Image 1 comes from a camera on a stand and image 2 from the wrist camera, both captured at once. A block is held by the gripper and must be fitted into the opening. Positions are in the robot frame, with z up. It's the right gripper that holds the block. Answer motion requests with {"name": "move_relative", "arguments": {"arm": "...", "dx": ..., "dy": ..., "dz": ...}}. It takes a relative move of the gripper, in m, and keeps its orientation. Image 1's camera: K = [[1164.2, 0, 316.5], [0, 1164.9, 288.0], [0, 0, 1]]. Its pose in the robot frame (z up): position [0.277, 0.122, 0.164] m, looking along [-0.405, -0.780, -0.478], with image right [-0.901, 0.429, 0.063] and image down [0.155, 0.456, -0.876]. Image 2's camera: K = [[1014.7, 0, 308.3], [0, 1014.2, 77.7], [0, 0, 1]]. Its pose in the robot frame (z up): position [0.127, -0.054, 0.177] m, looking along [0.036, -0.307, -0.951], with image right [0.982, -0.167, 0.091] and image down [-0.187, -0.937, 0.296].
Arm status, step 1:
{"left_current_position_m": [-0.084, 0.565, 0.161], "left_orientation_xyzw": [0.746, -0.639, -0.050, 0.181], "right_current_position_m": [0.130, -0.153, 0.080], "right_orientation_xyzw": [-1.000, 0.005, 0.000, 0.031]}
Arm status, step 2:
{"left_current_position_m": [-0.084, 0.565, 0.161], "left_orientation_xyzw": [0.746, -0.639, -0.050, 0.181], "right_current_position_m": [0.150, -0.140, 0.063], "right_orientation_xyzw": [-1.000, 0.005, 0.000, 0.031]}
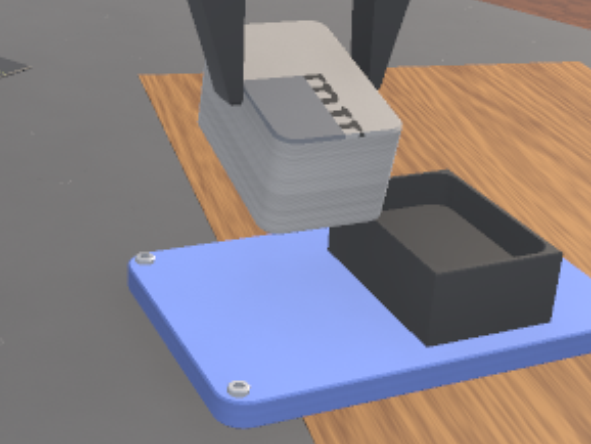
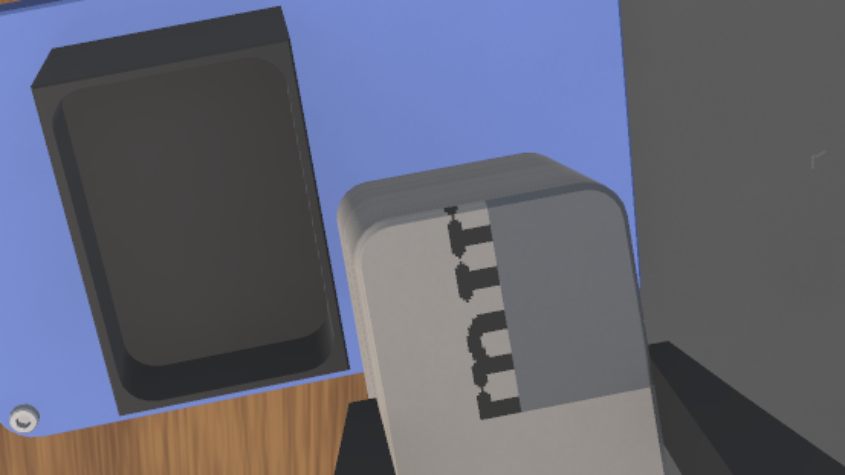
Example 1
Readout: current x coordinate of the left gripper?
-0.084 m
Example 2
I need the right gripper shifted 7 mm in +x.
{"name": "move_relative", "arguments": {"arm": "right", "dx": 0.007, "dy": 0.000, "dz": 0.000}}
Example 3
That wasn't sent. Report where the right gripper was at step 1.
[0.130, -0.153, 0.080]
